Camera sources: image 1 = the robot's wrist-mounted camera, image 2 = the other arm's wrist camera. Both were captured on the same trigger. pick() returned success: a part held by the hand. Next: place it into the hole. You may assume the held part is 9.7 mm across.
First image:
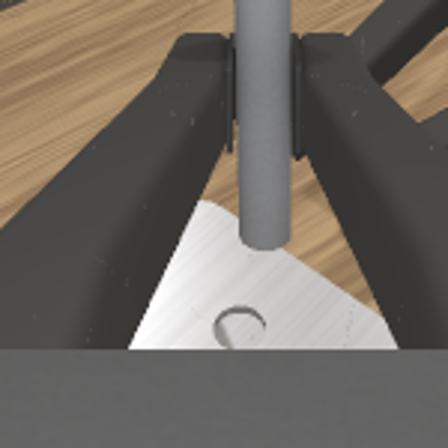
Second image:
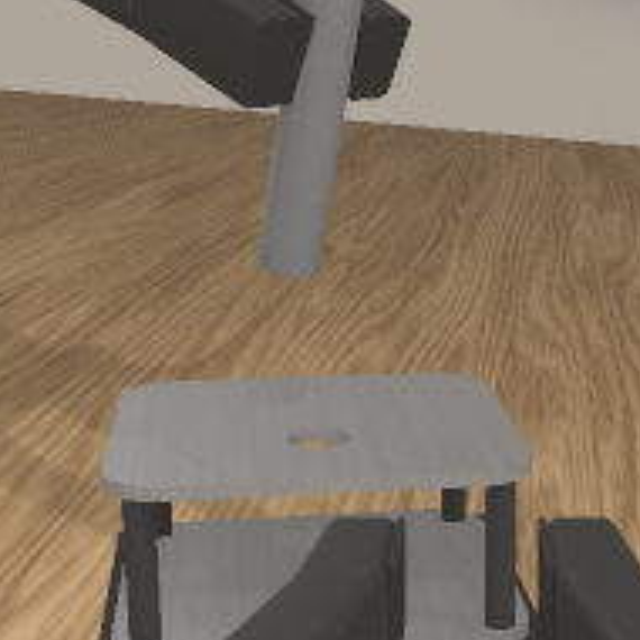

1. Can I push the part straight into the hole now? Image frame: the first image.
Not yet. Swing the part's back end 13.2° to the near side, pivoting on its tip. Shift the part 5 mm left and 1 mm to the far side. Then push it straight in.
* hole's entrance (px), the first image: (239, 328)
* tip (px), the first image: (265, 234)
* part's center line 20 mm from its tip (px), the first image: (264, 140)
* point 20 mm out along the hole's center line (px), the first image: (238, 262)
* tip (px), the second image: (288, 266)
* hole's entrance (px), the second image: (318, 438)
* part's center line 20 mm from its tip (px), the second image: (307, 142)
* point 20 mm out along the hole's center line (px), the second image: (316, 318)
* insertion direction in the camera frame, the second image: [-0.01, 0.97, 0.26]
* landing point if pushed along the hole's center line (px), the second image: (292, 444)
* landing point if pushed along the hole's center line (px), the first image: (265, 331)

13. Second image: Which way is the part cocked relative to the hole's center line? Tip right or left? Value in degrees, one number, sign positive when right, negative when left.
-9.6

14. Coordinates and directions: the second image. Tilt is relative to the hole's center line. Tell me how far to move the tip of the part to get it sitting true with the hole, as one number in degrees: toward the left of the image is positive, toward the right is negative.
-9.6°
